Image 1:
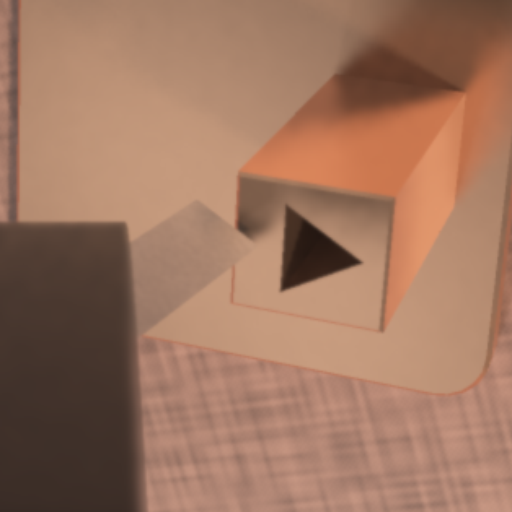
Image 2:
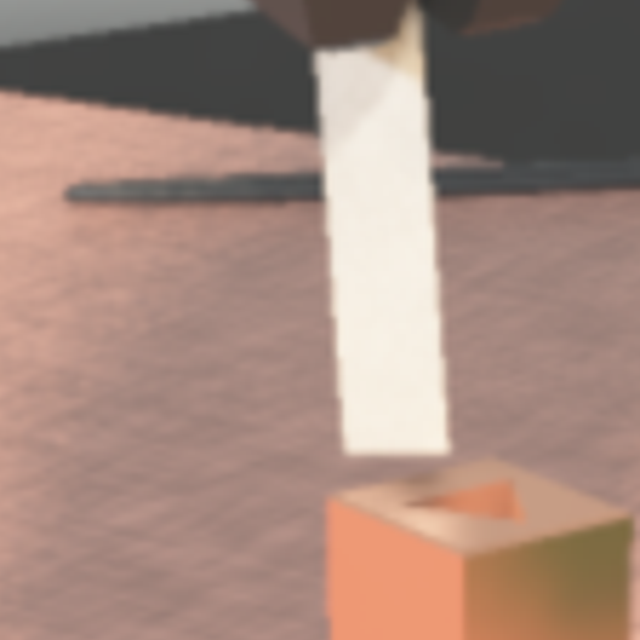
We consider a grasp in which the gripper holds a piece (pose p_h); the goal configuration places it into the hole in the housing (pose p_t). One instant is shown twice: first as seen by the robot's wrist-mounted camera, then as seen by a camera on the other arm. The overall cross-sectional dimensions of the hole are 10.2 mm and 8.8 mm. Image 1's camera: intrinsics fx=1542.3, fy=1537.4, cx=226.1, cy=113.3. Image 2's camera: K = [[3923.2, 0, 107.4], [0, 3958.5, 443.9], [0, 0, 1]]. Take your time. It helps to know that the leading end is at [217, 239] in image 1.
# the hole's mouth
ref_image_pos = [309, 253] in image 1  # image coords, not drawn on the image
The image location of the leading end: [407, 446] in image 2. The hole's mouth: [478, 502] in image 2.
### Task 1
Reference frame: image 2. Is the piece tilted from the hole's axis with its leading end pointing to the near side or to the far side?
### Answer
Near side

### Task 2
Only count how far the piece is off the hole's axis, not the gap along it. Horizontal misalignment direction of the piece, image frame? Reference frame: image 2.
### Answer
left

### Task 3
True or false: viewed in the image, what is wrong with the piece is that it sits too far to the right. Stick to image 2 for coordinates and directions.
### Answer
False
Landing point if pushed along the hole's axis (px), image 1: [222, 233]

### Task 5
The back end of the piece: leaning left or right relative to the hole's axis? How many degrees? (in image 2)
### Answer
3 deg left

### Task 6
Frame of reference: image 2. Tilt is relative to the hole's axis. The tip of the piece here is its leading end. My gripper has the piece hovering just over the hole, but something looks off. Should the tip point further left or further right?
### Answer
Further left.
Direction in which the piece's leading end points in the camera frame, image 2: [0.08, 0.98, 0.18]
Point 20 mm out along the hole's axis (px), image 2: [476, 236]
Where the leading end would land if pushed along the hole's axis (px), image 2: [408, 469]
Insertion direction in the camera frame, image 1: [0.32, -0.28, 0.90]
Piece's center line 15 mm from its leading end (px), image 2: [394, 249]
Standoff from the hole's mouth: 1.8 mm

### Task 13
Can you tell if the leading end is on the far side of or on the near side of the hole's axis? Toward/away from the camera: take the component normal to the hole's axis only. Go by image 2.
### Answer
Far side

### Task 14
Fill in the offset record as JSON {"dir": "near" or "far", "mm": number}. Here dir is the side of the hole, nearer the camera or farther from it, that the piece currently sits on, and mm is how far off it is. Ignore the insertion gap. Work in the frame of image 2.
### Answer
{"dir": "far", "mm": 8.1}
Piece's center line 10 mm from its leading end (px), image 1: [173, 270]
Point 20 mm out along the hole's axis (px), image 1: [251, 331]
